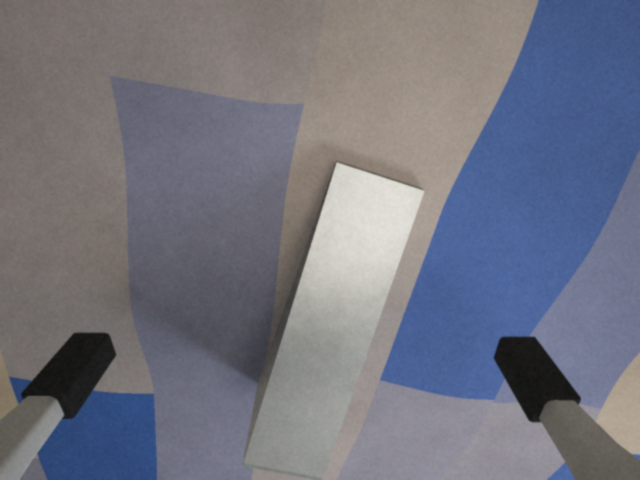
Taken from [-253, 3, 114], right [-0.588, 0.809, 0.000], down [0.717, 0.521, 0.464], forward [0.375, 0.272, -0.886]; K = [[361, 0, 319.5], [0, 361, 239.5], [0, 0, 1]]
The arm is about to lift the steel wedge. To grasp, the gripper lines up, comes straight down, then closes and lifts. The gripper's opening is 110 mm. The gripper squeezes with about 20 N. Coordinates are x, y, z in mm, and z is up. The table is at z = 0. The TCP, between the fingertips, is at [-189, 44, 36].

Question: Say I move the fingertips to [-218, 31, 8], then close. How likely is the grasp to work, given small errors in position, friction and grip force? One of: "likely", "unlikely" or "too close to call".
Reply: unlikely
